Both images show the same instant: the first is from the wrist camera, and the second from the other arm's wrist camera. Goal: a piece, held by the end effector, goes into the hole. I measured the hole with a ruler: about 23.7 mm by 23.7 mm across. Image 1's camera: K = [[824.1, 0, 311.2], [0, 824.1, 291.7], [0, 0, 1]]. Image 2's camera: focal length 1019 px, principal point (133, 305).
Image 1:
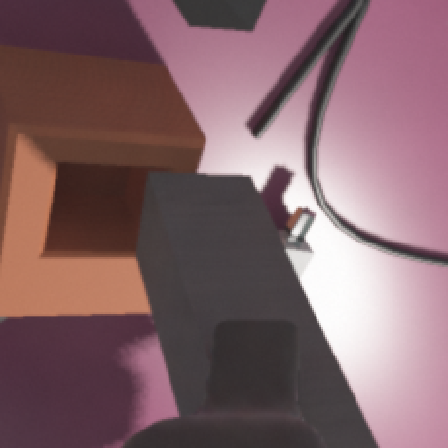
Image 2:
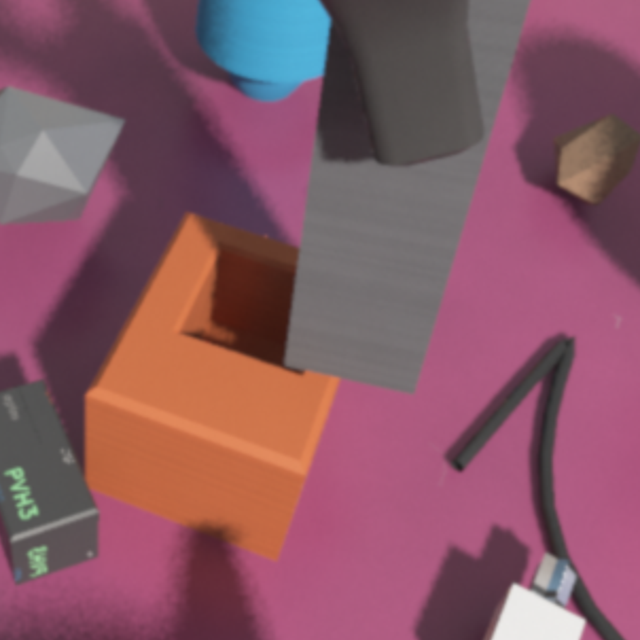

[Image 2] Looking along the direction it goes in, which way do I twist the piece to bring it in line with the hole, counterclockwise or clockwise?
Twist it 5° clockwise.
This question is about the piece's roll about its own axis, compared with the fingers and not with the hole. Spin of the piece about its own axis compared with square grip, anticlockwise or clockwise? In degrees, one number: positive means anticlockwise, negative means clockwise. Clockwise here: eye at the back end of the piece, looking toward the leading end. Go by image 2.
-13
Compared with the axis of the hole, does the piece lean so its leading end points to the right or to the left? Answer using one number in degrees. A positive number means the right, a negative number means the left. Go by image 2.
+4
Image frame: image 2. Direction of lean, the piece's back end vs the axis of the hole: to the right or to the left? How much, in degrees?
Left, 4 deg
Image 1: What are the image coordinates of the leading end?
(192, 216)
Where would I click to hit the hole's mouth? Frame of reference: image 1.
(106, 212)
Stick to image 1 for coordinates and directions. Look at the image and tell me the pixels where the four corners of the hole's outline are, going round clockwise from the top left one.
(58, 164), (169, 170), (147, 254), (43, 254)
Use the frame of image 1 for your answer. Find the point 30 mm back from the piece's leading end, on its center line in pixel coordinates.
(224, 304)
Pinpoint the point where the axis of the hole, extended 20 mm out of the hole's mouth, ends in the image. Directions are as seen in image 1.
(128, 271)
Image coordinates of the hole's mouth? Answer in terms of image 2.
(258, 305)
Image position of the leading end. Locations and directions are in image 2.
(358, 332)
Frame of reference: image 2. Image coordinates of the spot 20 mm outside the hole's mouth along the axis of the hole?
(272, 233)
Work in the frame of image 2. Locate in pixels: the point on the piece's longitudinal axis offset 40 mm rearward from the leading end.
(393, 170)
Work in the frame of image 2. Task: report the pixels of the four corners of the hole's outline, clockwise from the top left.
(220, 245), (333, 282), (299, 370), (179, 329)
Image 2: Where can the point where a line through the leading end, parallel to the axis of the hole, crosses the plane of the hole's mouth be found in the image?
(357, 335)
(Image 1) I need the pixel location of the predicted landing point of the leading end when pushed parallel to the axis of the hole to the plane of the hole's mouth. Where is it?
(191, 213)
